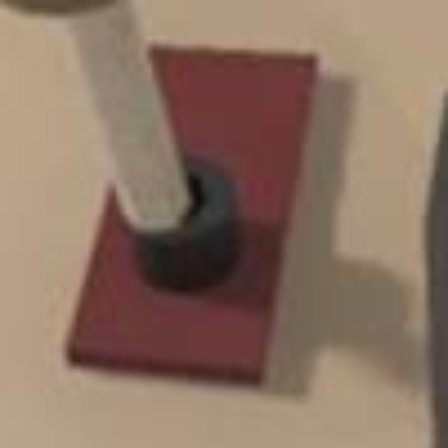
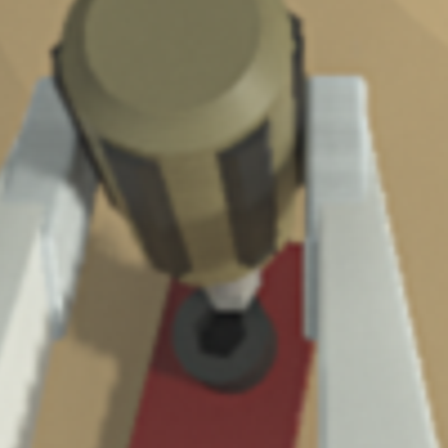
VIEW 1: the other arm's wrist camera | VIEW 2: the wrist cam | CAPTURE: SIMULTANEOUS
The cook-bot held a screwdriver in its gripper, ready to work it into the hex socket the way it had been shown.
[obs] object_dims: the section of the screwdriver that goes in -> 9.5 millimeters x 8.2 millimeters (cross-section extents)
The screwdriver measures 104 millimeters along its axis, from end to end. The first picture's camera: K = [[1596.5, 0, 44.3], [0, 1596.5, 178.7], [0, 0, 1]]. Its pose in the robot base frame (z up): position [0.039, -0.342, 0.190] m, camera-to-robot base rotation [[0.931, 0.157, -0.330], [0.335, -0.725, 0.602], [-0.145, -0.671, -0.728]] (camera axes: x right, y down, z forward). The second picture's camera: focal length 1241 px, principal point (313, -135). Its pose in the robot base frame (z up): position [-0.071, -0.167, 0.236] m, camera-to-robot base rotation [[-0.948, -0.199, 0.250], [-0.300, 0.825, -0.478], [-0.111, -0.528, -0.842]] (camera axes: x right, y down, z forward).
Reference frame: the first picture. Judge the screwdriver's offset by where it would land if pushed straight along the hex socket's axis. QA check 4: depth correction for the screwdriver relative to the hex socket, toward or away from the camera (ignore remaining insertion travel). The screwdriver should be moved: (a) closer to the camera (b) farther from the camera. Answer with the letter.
b

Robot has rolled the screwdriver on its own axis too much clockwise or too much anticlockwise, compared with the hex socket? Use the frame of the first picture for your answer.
anticlockwise

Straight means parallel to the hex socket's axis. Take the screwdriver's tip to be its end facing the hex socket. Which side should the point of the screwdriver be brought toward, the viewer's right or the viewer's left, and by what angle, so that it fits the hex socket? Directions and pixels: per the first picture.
The viewer's left, 6.3°

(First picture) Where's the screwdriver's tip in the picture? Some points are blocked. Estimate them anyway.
(157, 210)

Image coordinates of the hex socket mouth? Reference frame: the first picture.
(178, 196)

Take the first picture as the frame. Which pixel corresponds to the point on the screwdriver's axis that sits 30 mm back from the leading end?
(109, 57)

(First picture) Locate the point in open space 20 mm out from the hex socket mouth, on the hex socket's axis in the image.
(165, 98)

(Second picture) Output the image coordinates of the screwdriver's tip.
(231, 283)

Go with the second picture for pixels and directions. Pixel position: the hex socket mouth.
(219, 330)

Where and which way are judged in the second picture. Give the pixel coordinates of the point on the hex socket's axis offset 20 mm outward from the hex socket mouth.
(197, 303)

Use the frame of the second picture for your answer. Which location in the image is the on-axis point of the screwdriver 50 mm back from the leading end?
(210, 193)

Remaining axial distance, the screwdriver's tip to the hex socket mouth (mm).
5 mm

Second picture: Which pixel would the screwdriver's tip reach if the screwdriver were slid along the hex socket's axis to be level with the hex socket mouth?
(236, 290)

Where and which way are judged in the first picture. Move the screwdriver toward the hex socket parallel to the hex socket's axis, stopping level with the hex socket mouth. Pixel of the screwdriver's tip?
(160, 232)

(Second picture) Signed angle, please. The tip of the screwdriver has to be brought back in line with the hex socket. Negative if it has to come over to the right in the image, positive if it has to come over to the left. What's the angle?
-6.4°
